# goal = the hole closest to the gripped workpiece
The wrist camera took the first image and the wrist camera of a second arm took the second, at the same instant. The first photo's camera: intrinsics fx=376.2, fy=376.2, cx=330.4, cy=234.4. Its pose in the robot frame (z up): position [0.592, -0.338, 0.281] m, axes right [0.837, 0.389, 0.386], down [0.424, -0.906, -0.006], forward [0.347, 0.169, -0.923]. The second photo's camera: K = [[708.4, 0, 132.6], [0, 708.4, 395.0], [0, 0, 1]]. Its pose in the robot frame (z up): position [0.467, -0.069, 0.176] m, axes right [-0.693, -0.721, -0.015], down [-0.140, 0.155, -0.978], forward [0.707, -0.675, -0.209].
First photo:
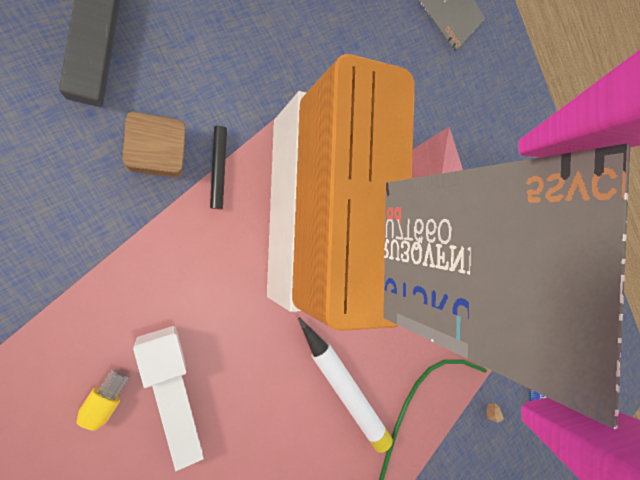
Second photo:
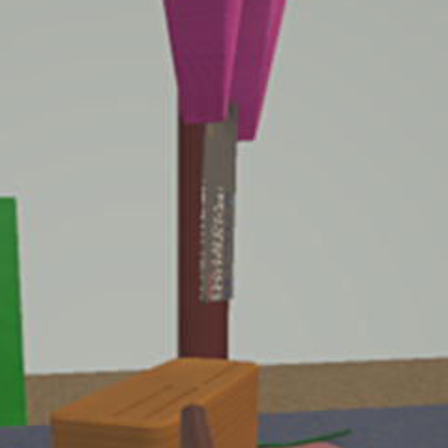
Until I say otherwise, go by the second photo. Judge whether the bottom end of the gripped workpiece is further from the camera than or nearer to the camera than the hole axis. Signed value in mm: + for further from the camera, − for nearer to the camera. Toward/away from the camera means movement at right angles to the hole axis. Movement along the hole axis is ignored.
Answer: -3.2
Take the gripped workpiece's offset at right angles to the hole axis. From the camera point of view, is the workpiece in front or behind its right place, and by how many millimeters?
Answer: In front, 3.2 mm
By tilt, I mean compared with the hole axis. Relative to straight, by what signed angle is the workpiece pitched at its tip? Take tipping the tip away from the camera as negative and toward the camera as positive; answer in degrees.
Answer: +3°
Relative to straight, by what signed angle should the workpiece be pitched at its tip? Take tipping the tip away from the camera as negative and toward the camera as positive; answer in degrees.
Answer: -3°
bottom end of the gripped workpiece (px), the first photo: (385, 250)
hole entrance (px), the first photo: (347, 256)
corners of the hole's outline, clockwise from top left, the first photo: (347, 200), (350, 200), (346, 312), (343, 312)
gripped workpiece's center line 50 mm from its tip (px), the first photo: (479, 265)
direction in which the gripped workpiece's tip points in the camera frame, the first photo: [-0.38, -0.04, 0.92]
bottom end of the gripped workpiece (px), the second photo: (217, 300)
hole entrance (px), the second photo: (222, 372)
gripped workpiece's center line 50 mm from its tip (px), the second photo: (220, 181)
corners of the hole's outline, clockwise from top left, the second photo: (202, 382), (237, 363), (240, 363), (206, 383)
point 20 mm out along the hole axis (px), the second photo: (223, 327)
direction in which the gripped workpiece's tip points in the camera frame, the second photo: [0.00, 0.99, 0.16]
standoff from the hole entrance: 32.2 mm
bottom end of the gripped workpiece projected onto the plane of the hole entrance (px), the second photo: (217, 373)
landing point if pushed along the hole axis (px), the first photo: (350, 248)
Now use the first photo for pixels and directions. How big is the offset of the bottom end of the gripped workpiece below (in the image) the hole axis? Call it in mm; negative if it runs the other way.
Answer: -3.8
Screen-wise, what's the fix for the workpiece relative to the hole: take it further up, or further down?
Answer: Take it further down on the screen.
